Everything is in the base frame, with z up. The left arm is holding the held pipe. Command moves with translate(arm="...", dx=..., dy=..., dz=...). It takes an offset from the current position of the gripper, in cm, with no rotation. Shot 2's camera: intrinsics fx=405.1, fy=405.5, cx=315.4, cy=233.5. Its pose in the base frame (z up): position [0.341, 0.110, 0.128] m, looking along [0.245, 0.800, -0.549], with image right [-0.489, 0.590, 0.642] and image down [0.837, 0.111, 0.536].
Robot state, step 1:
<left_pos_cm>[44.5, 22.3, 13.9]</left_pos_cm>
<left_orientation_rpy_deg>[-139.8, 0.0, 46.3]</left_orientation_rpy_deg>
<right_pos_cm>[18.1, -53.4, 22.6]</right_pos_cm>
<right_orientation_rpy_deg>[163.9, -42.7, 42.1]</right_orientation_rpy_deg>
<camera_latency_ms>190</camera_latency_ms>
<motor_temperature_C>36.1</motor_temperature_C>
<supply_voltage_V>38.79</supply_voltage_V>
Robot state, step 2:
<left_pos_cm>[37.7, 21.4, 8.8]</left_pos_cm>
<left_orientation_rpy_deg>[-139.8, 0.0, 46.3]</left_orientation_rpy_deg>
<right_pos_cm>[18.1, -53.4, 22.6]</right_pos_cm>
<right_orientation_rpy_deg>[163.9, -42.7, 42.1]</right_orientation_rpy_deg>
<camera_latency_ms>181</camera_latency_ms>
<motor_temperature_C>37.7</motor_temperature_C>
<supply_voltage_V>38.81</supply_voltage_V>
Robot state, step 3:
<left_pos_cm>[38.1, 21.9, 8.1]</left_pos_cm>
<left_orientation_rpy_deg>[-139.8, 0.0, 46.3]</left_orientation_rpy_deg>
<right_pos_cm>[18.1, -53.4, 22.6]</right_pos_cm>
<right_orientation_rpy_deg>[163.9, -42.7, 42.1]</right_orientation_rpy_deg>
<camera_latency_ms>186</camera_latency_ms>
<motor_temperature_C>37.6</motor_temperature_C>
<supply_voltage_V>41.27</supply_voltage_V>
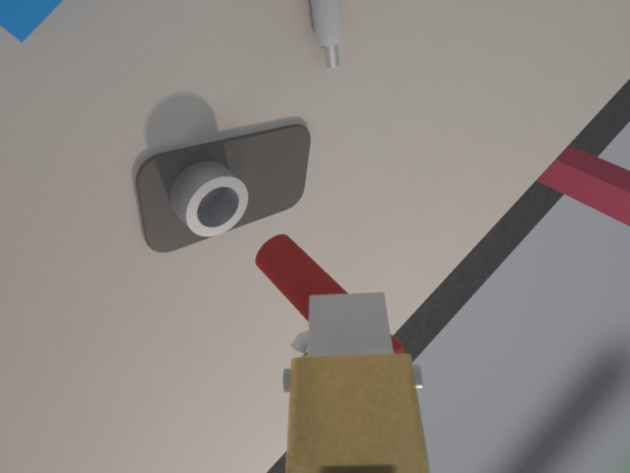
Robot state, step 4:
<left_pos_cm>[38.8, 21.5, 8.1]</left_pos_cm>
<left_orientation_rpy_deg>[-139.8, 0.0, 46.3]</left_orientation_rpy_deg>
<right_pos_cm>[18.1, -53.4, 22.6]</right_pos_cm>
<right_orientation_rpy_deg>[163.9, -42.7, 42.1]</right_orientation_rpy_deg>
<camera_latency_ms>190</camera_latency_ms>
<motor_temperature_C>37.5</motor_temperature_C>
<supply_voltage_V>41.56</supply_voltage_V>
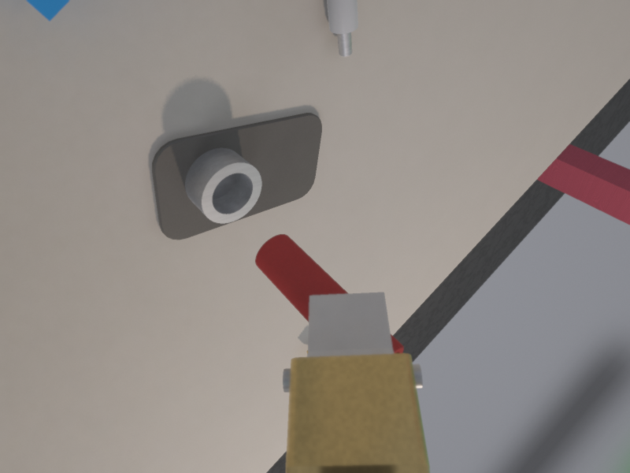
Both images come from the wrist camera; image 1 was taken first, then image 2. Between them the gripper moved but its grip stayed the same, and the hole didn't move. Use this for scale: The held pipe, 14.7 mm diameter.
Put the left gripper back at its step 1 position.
translate(arm="left", dx=5.7, dy=0.8, dz=5.8)
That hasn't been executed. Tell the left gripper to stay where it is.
translate(arm="left", dx=0.0, dy=0.0, dz=0.0)
